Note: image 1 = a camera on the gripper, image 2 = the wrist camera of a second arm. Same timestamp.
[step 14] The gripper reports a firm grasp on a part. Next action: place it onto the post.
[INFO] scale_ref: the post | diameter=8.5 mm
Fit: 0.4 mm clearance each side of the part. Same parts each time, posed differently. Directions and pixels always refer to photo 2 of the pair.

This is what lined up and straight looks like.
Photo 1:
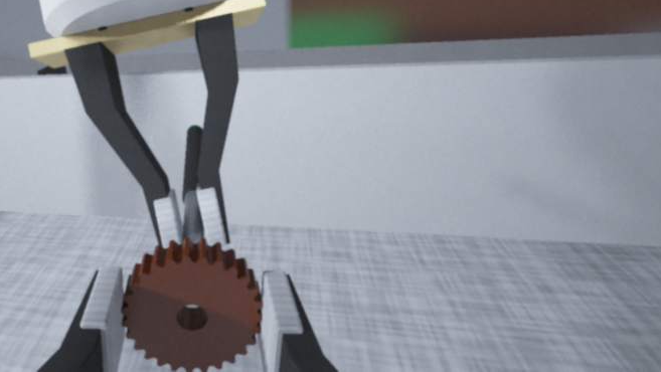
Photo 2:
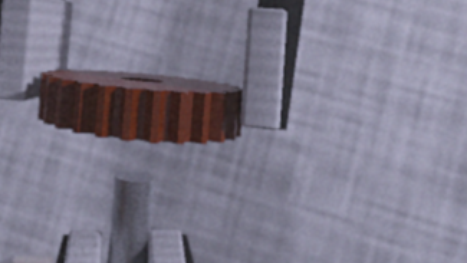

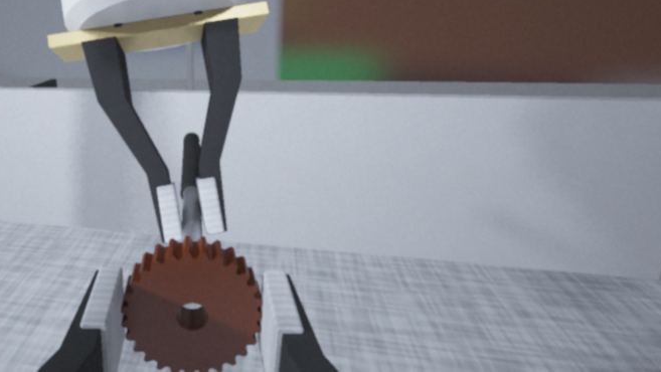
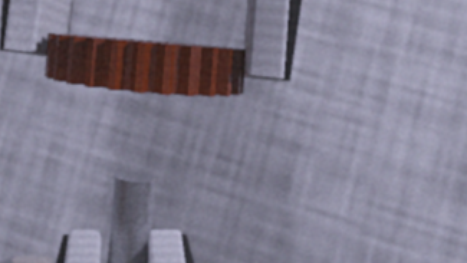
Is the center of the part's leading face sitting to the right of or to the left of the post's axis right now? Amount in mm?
0 mm

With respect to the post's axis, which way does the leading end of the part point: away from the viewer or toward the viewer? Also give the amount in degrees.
0.0°
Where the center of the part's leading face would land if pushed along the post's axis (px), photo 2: (136, 173)

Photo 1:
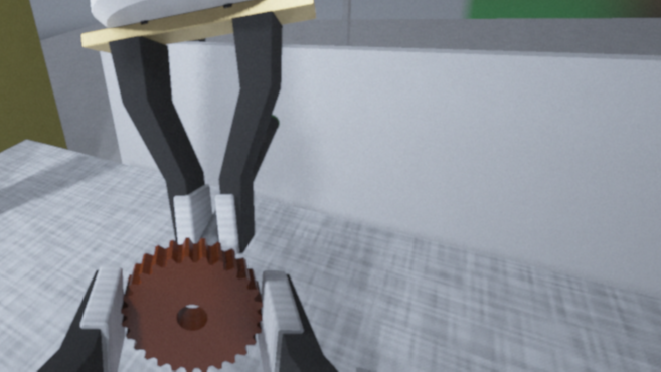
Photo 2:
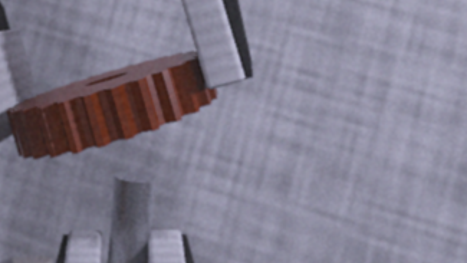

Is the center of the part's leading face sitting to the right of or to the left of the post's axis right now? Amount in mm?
Left, 4 mm

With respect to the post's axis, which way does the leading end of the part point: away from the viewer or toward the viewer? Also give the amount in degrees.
Away, 1.2°
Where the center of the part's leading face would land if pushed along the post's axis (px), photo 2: (114, 177)

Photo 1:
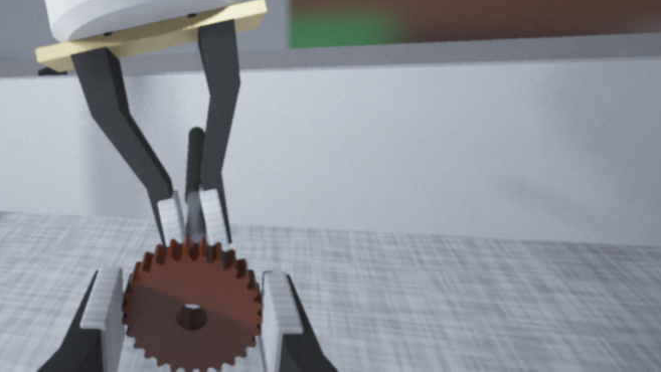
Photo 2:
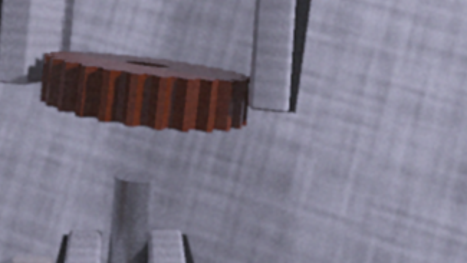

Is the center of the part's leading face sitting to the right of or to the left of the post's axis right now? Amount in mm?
Right, 1 mm

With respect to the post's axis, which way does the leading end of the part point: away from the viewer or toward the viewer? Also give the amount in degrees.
Away, 1.8°
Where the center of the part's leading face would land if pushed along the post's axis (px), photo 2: (136, 179)

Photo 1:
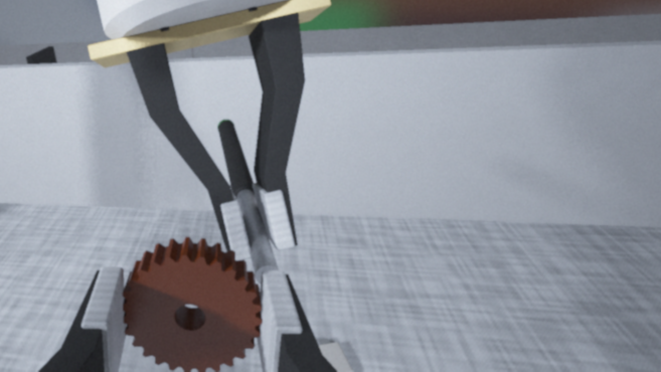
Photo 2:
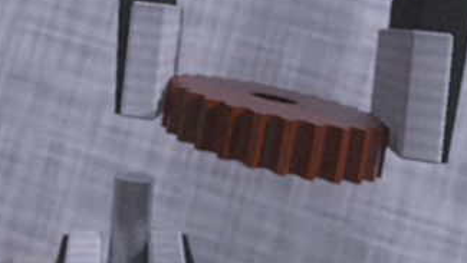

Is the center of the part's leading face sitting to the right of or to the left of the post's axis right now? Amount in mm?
Right, 26 mm

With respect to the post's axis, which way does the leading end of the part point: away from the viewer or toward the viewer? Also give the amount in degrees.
Away, 3.5°
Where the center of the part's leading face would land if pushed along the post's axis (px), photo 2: (262, 196)
